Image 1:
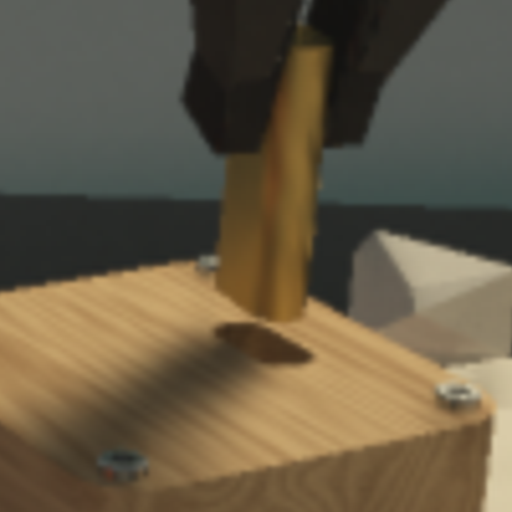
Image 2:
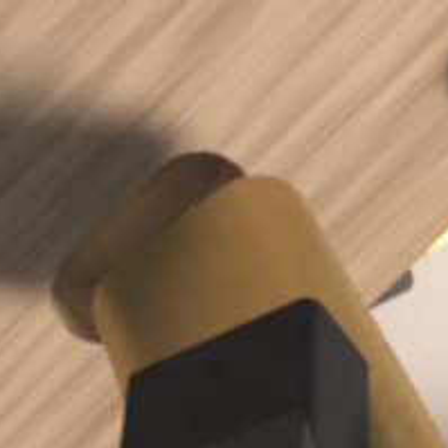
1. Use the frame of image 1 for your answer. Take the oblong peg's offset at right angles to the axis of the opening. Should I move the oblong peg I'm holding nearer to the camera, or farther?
I should move it nearer.
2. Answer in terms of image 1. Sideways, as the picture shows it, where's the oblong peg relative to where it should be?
Too far left
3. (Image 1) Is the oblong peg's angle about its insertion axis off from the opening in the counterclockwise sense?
No.
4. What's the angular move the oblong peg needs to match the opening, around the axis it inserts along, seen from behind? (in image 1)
9 degrees counterclockwise
